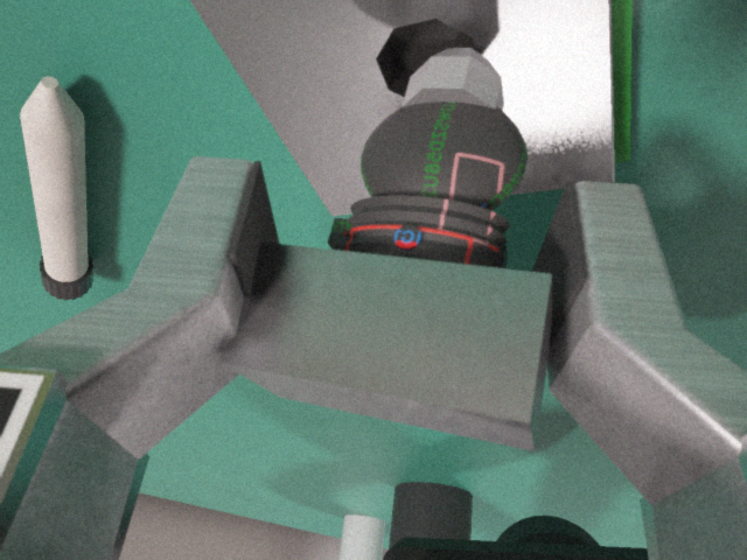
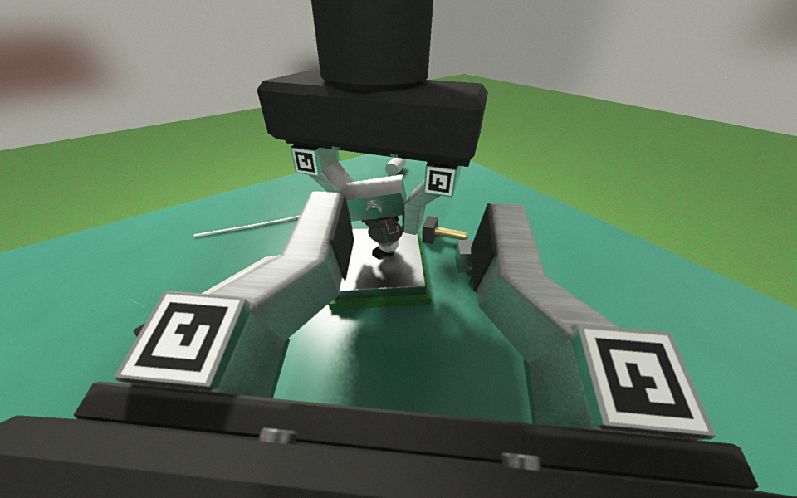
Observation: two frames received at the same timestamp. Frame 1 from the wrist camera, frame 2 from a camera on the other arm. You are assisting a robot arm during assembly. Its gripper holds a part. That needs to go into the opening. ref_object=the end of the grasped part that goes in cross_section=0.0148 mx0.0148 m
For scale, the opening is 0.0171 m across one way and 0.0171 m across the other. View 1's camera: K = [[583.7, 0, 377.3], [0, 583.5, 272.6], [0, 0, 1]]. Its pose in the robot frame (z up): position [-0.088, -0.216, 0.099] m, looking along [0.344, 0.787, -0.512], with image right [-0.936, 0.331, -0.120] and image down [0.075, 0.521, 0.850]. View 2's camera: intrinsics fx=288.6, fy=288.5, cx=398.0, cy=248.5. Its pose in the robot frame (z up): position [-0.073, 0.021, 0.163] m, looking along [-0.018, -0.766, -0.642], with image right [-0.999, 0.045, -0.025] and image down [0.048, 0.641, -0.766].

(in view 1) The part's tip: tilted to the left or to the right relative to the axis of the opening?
right

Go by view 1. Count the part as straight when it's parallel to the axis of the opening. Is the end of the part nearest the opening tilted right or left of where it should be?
right

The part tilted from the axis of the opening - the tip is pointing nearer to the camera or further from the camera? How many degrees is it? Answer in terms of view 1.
nearer, 9 degrees

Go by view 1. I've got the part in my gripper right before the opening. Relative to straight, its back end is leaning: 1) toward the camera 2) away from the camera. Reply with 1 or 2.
2

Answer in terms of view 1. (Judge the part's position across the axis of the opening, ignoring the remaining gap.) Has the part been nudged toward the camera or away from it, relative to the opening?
Toward it

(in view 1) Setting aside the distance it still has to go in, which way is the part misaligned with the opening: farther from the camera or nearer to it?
Nearer
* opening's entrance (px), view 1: [428, 65]
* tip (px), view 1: [463, 67]
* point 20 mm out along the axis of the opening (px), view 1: [418, 151]
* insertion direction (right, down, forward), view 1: [0.12, -0.85, 0.51]
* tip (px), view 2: [390, 248]
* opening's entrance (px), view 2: [382, 252]
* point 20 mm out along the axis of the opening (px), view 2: [380, 231]
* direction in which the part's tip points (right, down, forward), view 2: [0.19, 0.67, 0.71]
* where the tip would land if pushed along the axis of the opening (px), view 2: [390, 251]
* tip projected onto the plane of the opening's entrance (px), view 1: [463, 56]
